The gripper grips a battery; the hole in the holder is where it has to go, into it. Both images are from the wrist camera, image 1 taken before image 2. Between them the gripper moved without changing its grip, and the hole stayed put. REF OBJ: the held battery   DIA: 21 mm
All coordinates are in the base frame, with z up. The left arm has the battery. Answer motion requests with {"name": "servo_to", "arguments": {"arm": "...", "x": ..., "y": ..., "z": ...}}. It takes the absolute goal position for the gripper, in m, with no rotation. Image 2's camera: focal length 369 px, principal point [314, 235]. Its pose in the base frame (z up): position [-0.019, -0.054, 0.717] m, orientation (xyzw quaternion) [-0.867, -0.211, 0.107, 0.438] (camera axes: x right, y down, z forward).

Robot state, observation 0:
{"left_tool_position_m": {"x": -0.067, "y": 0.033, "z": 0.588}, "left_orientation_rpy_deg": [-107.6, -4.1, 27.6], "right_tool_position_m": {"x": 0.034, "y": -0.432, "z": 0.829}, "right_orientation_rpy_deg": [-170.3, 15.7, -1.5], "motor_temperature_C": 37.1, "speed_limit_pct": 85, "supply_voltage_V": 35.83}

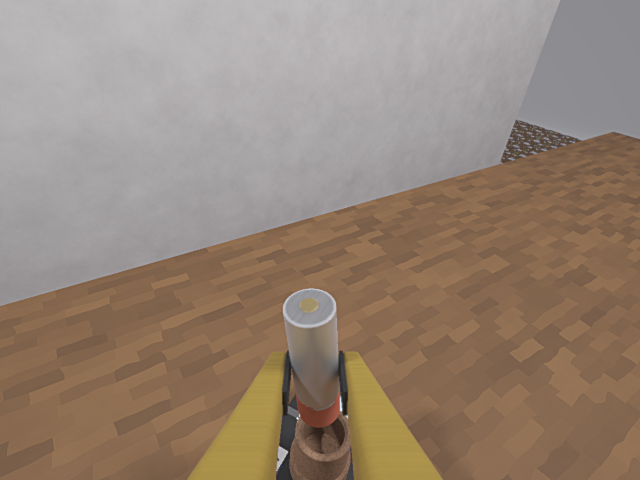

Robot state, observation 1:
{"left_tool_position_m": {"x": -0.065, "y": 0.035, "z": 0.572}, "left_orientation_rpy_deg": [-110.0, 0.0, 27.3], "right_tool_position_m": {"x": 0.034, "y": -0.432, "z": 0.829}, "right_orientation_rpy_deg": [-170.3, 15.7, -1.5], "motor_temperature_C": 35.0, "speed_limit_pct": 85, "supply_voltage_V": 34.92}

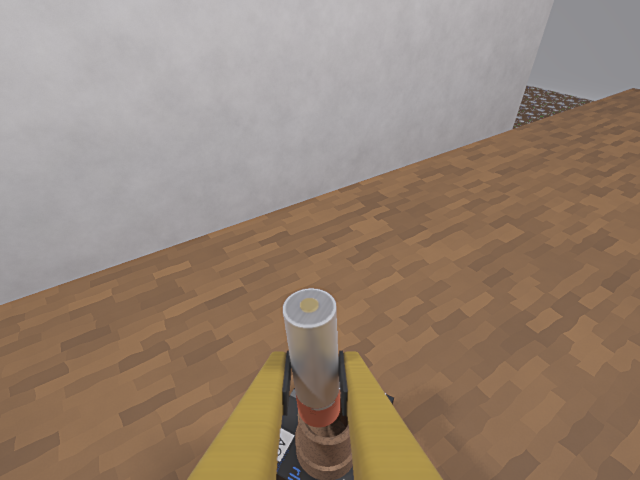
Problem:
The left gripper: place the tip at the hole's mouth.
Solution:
{"name": "servo_to", "arguments": {"arm": "left", "x": -0.061, "y": 0.037, "z": 0.565}}
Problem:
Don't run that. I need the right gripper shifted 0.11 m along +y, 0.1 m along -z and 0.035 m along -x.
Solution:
{"name": "servo_to", "arguments": {"arm": "right", "x": -0.001, "y": -0.322, "z": 0.729}}
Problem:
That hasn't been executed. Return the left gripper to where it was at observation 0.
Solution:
{"name": "servo_to", "arguments": {"arm": "left", "x": -0.067, "y": 0.033, "z": 0.588}}
